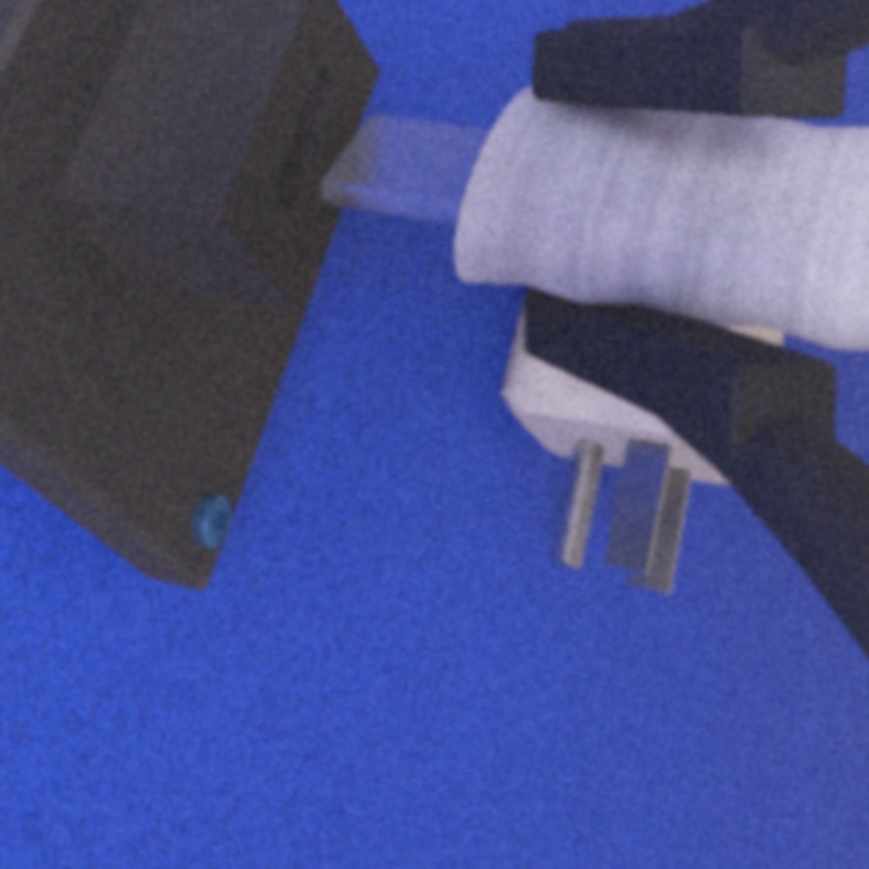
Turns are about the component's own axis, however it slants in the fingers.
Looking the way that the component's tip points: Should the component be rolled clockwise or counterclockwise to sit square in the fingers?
clockwise
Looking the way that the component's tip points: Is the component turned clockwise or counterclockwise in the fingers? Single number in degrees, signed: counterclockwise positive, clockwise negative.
31
